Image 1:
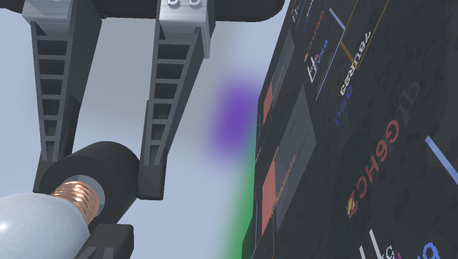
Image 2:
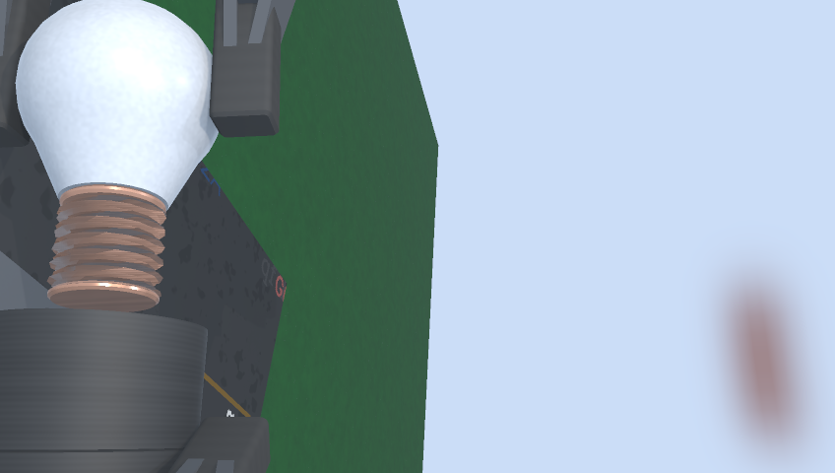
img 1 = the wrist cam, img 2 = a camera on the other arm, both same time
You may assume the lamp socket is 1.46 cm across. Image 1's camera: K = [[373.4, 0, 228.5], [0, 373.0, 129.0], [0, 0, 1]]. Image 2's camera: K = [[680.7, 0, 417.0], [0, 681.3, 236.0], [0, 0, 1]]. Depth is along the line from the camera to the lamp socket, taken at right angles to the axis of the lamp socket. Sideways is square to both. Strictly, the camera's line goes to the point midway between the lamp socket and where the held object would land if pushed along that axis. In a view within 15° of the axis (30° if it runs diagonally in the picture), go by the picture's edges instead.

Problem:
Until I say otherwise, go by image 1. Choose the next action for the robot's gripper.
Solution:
Swing the held light bulb's rear end 2.7° left and 2.9° toward the top of the picture, pivoting on its leading end. Then push it straight in.
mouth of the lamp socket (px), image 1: (81, 197)
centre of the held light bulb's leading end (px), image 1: (77, 201)
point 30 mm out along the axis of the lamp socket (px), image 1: (27, 241)
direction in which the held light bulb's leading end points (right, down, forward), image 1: [-0.03, -0.20, 0.98]
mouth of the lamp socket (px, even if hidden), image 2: (100, 326)
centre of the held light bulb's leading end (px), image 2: (104, 301)
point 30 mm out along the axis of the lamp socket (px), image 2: (128, 115)
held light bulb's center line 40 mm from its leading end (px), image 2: (131, 42)
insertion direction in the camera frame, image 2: [0.00, 0.96, -0.28]
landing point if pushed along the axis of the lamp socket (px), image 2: (101, 326)
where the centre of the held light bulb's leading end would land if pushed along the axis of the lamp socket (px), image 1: (81, 198)
